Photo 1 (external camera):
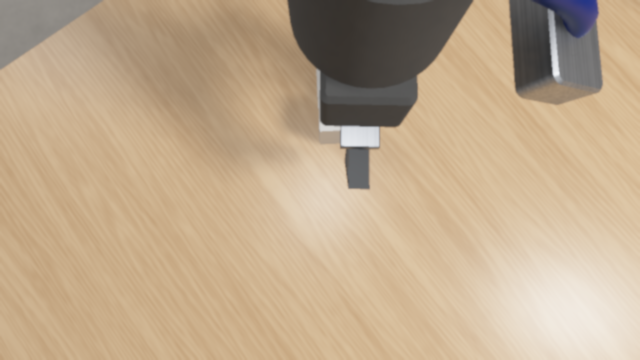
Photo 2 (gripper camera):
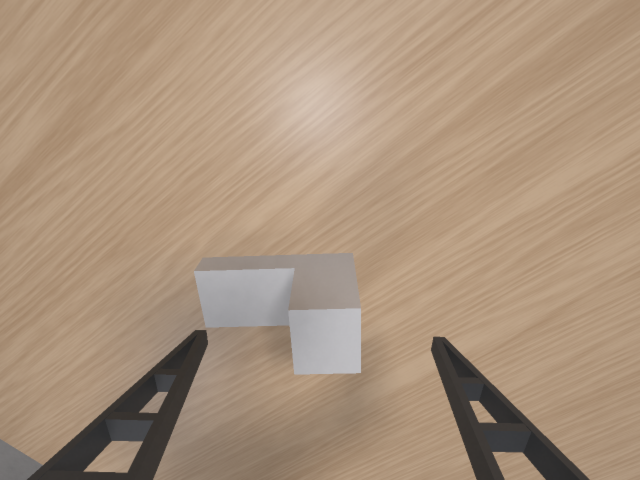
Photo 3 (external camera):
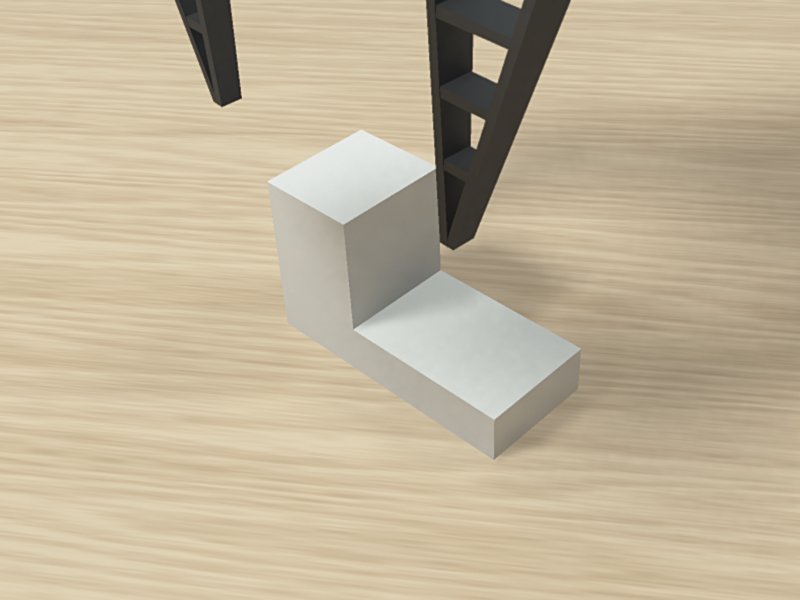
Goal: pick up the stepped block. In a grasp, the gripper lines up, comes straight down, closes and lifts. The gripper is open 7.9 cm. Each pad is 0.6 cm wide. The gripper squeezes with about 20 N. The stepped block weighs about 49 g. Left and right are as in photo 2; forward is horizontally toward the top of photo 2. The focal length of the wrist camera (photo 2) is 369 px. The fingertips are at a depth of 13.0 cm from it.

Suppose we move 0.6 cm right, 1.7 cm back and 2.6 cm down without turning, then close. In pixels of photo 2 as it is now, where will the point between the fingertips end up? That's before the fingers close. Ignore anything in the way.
(333, 331)

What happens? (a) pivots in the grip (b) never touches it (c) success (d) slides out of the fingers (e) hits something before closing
c
